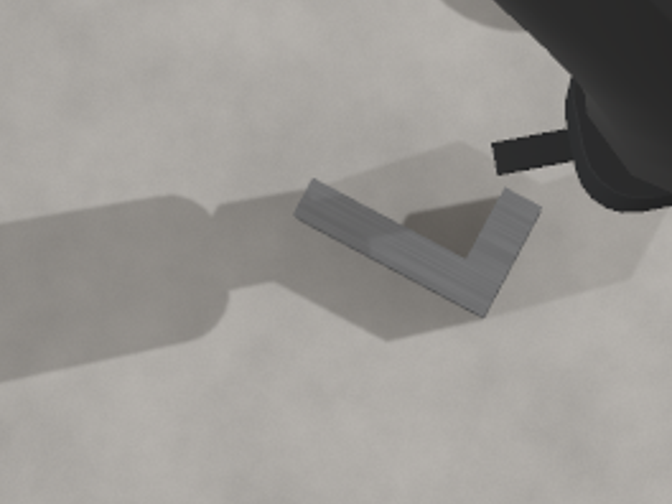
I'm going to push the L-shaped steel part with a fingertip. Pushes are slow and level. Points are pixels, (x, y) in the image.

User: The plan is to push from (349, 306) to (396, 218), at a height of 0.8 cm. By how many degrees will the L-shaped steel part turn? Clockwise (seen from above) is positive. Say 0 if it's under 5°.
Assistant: 29
